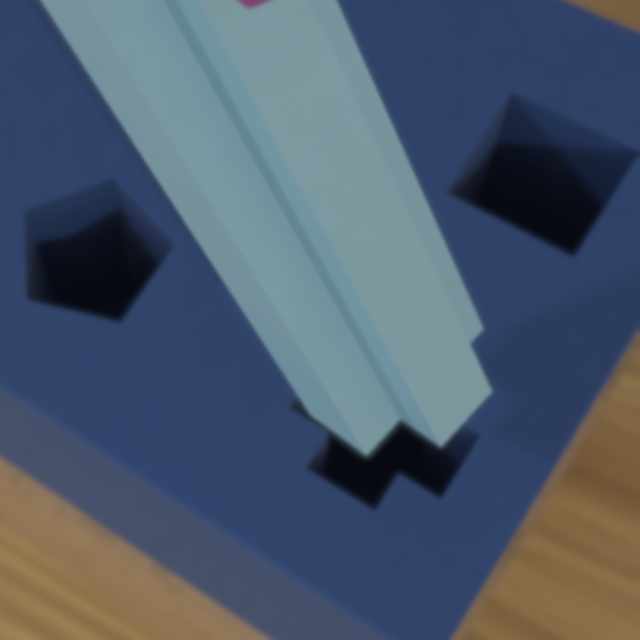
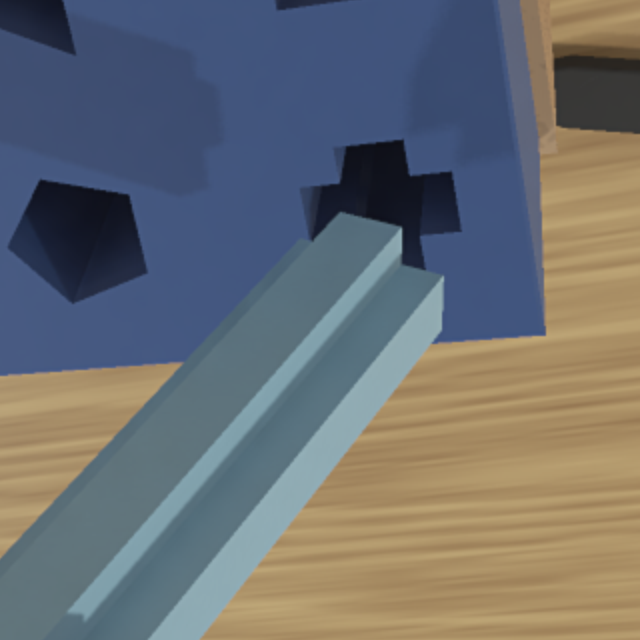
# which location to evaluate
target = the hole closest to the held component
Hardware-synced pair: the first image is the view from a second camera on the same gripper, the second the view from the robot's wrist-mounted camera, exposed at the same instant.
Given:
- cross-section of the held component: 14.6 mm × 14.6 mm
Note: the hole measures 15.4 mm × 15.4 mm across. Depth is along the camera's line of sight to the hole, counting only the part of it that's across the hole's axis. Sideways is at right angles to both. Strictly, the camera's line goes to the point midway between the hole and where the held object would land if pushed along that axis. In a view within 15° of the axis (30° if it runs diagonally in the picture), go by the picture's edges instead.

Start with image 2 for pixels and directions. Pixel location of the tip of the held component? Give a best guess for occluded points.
(370, 283)
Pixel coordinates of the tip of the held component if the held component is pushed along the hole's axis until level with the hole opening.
(379, 209)
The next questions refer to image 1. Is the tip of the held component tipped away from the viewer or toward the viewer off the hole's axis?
toward
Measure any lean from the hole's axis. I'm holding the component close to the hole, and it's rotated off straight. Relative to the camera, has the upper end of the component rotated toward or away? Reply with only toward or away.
away
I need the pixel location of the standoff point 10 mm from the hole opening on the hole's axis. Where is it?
(391, 390)
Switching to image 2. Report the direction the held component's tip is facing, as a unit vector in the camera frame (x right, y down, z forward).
[0.60, -0.47, 0.65]
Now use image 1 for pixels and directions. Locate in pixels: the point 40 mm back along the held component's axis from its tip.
(243, 93)
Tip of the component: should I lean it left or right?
Left.
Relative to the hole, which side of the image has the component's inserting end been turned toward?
Right
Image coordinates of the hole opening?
(383, 421)
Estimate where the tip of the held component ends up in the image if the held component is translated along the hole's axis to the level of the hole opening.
(382, 421)
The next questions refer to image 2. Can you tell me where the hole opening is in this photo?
(379, 209)
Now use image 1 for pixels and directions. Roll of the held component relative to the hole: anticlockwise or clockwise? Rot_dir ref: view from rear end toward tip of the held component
clockwise
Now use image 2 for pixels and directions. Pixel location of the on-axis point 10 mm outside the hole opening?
(374, 257)
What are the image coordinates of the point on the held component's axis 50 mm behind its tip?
(98, 599)
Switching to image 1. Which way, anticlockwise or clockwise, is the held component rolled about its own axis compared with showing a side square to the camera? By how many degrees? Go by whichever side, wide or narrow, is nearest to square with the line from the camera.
anticlockwise, 25°
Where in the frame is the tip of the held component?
(395, 372)
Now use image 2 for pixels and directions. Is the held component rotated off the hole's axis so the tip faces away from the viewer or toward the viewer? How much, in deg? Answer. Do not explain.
toward, 5°
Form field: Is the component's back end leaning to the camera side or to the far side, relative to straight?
The back end leans 5° to the far side.
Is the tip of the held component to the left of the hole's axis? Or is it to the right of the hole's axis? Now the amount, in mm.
0 mm
